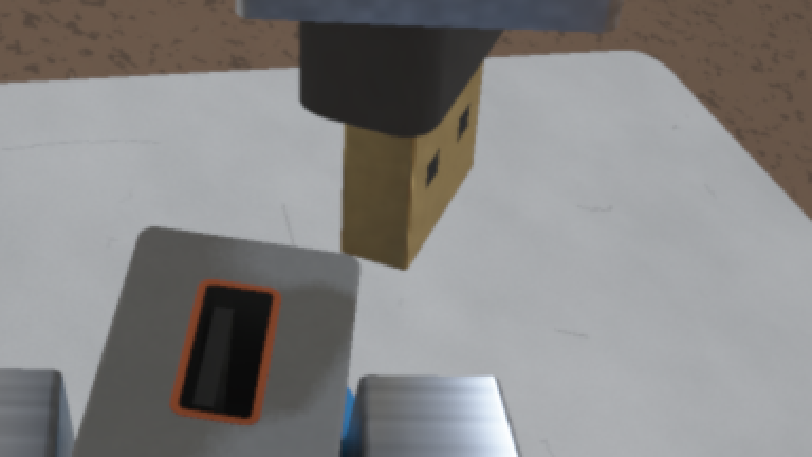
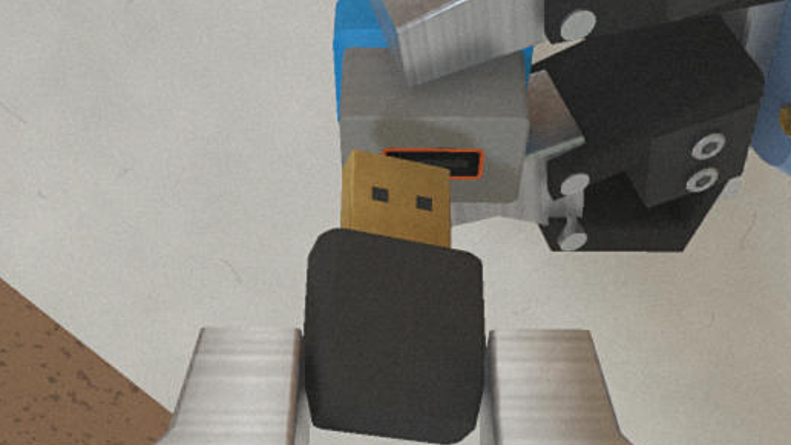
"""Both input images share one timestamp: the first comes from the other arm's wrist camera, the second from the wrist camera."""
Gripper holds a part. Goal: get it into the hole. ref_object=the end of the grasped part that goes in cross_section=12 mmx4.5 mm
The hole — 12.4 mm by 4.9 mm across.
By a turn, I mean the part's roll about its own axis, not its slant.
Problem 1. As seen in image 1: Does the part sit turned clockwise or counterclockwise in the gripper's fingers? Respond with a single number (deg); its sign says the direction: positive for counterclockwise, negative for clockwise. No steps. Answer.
-19
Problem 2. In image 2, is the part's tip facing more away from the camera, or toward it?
Away
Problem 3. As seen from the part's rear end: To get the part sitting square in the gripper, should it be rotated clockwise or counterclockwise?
Counterclockwise
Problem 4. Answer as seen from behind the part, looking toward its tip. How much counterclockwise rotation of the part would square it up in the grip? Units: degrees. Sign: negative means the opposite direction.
+19
